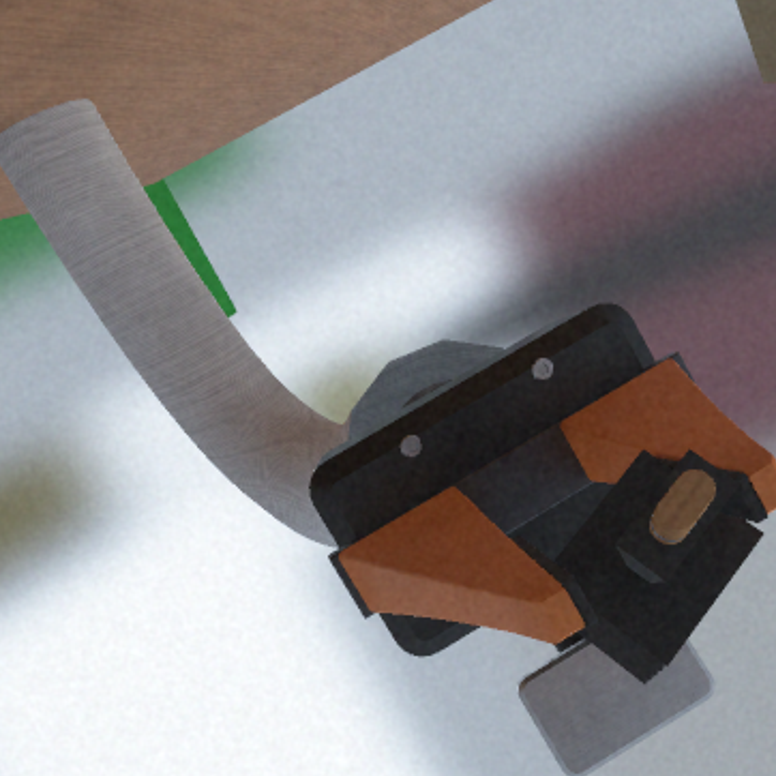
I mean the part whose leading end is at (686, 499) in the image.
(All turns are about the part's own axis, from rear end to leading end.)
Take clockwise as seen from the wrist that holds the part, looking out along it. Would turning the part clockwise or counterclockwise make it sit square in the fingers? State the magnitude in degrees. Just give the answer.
counterclockwise, 21°
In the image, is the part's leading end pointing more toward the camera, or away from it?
toward
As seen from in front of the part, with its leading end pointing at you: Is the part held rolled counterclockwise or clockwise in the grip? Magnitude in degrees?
counterclockwise, 21°
